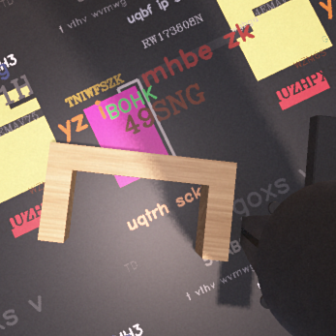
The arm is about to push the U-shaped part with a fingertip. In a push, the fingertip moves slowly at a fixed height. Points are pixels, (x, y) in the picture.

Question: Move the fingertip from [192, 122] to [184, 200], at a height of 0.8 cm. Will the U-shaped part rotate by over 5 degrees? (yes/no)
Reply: yes
